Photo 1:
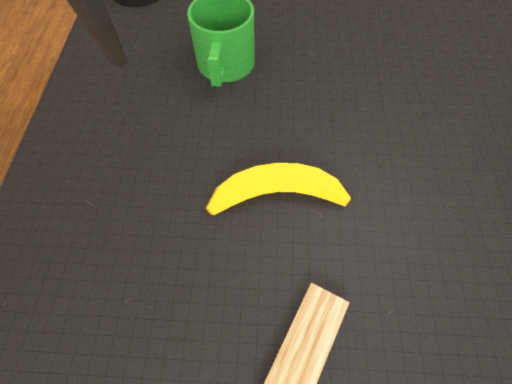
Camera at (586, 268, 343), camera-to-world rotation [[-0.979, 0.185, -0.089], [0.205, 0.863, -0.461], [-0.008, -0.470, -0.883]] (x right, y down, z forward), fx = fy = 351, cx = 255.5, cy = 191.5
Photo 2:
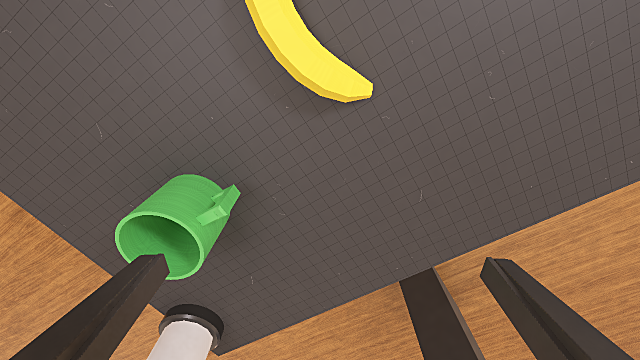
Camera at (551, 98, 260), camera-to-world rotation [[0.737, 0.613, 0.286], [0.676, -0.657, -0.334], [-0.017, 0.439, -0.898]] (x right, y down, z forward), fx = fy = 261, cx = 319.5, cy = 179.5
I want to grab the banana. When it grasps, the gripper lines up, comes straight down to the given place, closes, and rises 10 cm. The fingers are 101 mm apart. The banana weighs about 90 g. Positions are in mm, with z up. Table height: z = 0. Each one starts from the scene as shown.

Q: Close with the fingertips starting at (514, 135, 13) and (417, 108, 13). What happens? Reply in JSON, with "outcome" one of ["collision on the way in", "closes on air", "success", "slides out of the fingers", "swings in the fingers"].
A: {"outcome": "slides out of the fingers"}

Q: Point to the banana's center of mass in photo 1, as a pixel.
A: (277, 183)

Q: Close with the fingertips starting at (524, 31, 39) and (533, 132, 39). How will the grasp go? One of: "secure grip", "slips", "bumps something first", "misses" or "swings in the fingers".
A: misses
